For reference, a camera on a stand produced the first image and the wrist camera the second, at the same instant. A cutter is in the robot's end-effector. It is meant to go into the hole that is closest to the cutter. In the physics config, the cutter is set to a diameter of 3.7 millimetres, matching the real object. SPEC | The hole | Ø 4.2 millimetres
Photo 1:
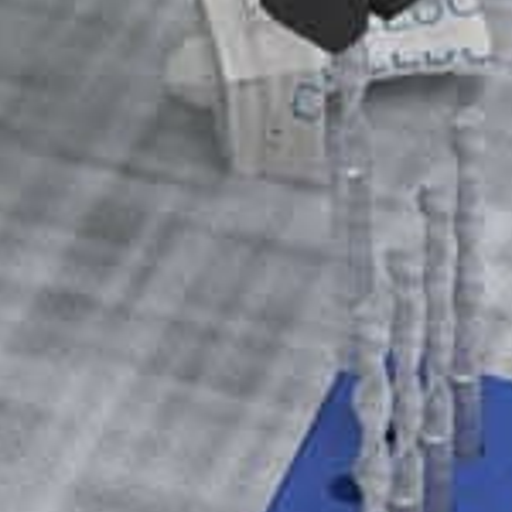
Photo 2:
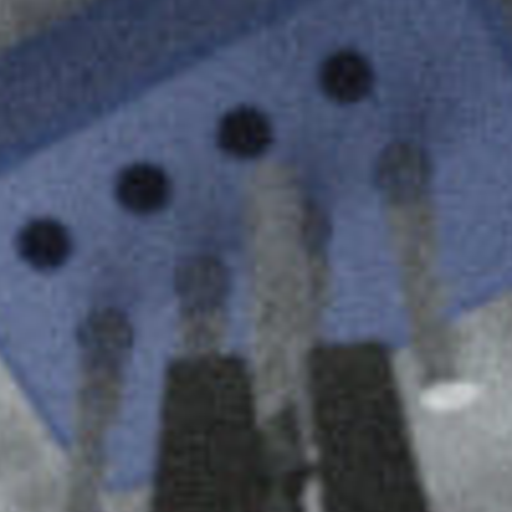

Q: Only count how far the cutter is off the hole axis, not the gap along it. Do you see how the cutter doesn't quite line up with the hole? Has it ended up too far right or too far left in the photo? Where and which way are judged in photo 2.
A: It's ended up too far right.
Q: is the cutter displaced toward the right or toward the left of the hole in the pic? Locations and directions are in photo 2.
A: toward the right
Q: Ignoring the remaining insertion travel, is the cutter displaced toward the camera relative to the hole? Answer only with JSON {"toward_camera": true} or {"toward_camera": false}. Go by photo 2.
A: {"toward_camera": true}
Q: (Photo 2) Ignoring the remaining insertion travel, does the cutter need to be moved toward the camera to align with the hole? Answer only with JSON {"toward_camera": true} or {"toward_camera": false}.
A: {"toward_camera": false}
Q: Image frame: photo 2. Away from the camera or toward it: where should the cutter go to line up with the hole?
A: Away from it
